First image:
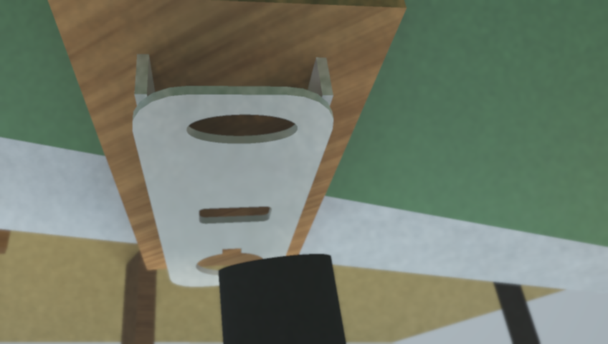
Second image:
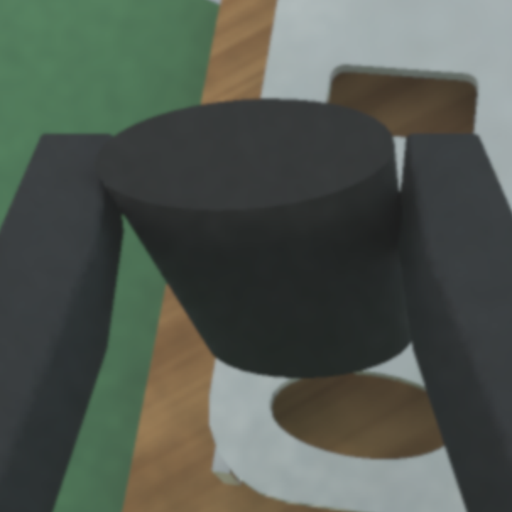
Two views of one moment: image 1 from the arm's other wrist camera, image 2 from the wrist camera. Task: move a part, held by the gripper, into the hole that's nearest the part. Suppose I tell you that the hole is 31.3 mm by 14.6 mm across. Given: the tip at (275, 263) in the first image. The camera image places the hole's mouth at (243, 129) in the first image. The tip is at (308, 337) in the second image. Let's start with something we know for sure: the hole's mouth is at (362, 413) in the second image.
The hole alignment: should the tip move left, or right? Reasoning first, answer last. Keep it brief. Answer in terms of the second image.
Tip at (308, 337), hole at (362, 413)
Gap along the axis ≈ 39.1 mm
Pushed straight in, it lands at (328, 401)
Its miss has a component of 33.2 px left
Scale that way ≈ 6.04 px/mm
Offset = 33.2 / 6.04 = 5.5 mm
=> right

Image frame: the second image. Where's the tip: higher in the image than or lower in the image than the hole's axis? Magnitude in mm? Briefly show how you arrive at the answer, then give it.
Tip at (308, 337), hole at (362, 413)
Gap along the axis ≈ 39.1 mm
Pushed straight in, it lands at (328, 401)
Its miss has a component of 12.9 px up in the image
Scale that way ≈ 5.97 px/mm
Offset = 12.9 / 5.97 = 2.2 mm
=> higher, 2.2 mm

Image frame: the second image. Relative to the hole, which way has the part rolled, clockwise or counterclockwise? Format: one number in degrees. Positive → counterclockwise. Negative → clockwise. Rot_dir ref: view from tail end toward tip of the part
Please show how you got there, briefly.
Across its tip, its midline runs from (209, 341) to (410, 333)
Matched to the hole, that would run from (211, 326) to (410, 348)
So it's rolled about 9° counterclockwise
=> 9

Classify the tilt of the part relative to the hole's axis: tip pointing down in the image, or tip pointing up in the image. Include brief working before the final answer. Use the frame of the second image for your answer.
Tip at (308, 337)
50 mm back along its center line: (249, 173)
If it were straight, that would be at (263, 192)
The difference has a component of 20.2 px up in the image
At about 9.63 px/mm, that's 20.2 / 9.63 = 2.1 mm
Its tail end leans asin(2.1 / 50) = 2° that way, so its tip points down in the image
=> down

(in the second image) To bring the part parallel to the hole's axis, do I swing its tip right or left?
left

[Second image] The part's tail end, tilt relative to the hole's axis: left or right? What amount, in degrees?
left, 2 degrees
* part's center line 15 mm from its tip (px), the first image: (282, 326)
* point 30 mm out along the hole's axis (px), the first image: (249, 228)
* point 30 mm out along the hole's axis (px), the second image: (353, 368)
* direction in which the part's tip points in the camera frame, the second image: [0.15, 0.41, 0.90]
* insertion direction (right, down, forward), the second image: [0.13, 0.37, 0.92]
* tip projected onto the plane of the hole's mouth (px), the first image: (263, 132)
